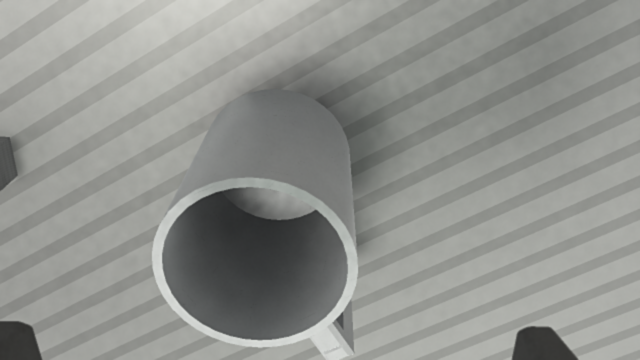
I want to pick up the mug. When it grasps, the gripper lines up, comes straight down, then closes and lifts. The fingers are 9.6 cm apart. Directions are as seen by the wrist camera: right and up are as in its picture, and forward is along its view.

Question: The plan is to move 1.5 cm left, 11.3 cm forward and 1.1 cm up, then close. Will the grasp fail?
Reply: No.

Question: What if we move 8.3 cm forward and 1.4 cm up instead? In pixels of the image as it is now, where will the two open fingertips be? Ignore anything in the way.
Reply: [157, 240] and [431, 242]
